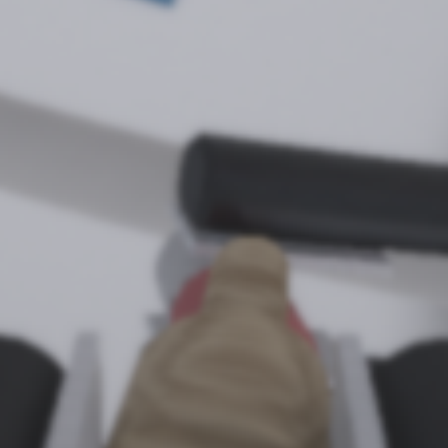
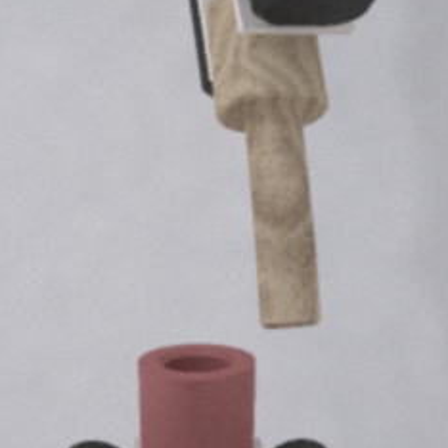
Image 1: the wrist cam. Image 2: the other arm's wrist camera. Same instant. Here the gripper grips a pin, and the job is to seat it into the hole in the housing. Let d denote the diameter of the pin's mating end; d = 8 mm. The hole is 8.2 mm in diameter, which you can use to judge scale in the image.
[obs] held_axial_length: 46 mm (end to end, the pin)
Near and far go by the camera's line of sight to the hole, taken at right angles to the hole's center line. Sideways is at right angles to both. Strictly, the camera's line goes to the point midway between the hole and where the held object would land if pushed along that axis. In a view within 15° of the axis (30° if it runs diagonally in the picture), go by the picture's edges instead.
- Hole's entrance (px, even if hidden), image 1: x=253, y=367
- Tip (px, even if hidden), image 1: x=251, y=271
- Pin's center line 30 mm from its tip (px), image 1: x=228, y=405
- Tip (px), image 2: x=291, y=327
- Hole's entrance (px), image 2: x=196, y=359
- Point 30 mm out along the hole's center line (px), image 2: x=193, y=111
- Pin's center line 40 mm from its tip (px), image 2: x=263, y=43
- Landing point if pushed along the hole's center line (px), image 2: x=290, y=349
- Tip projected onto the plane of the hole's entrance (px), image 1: x=245, y=261

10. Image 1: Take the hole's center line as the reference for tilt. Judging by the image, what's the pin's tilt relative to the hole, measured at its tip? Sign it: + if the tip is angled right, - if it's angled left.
13°

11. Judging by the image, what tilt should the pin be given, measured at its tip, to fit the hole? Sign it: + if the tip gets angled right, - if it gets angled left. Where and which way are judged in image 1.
-13°

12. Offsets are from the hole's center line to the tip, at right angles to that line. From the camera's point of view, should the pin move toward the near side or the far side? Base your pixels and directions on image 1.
Toward the far side.

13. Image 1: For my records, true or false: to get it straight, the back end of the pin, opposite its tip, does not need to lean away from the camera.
False

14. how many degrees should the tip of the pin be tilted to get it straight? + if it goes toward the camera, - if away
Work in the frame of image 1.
+6°

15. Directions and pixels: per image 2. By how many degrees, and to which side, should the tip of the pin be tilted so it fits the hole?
4° to the left

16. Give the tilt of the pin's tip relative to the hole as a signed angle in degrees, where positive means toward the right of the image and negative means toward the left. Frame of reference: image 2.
+4°

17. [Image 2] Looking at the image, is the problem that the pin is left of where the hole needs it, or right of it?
It's right of it.
